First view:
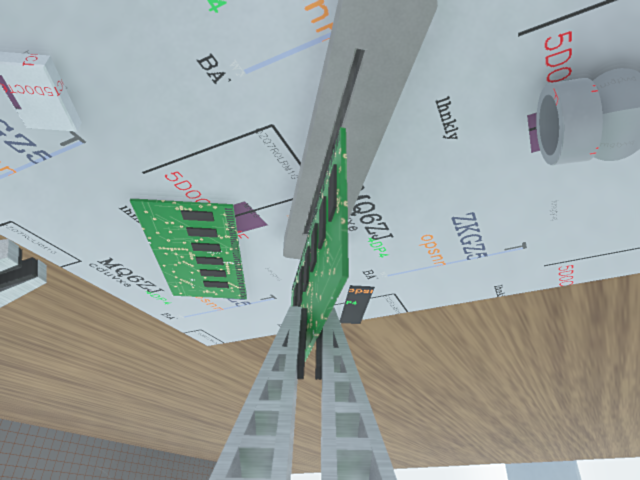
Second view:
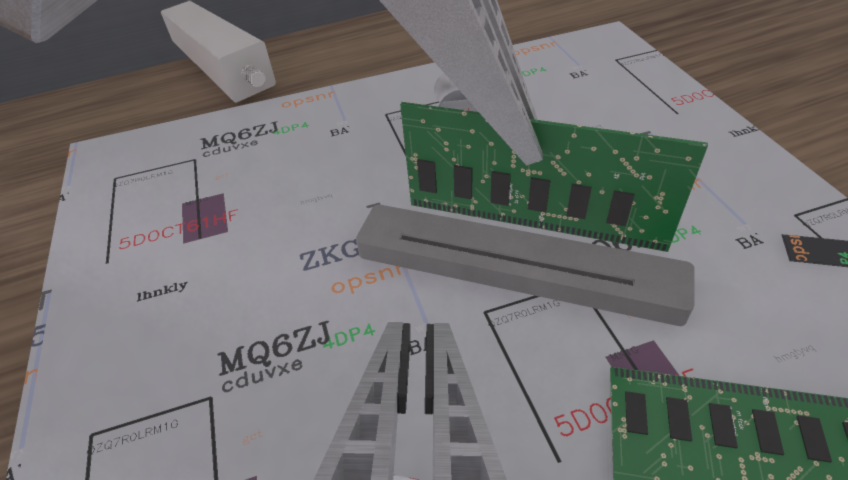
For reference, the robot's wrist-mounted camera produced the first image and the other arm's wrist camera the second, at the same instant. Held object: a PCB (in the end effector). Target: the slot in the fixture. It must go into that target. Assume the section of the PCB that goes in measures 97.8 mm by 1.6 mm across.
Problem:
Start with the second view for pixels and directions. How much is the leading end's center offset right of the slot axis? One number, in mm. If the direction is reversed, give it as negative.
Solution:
7
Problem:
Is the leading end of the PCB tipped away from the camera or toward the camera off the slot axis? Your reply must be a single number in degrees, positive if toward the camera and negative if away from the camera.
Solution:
0
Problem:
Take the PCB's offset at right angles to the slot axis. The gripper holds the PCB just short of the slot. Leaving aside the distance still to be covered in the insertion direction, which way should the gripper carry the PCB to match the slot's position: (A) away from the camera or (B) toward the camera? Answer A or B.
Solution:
A
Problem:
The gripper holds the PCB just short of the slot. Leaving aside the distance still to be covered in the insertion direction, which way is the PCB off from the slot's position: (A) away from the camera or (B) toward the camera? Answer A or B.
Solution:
B
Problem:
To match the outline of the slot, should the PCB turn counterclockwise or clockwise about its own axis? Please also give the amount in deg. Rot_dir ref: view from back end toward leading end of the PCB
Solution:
0°
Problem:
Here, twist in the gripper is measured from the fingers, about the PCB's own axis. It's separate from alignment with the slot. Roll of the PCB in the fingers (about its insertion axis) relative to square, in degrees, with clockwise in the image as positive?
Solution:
10°
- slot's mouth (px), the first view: (326, 164)
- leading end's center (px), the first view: (312, 226)
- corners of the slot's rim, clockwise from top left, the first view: (355, 54), (363, 56), (308, 233), (303, 232)
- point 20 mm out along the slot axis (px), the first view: (326, 205)
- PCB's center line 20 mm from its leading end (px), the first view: (310, 273)
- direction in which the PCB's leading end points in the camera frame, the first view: [0.02, -0.83, 0.56]
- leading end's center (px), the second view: (532, 226)
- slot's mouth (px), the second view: (511, 258)
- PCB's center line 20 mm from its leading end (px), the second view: (536, 186)
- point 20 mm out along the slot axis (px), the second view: (513, 224)
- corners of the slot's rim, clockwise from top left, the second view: (405, 234), (629, 279), (628, 283), (403, 238)
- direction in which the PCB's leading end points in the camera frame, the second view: [0.06, 0.69, 0.72]
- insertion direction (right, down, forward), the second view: [0.06, 0.69, 0.72]
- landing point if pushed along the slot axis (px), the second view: (528, 268)
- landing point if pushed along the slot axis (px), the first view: (314, 176)
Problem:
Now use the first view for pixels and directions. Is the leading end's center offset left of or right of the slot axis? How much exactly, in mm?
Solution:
5 mm left
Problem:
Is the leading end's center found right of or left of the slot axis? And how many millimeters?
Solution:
5 mm left
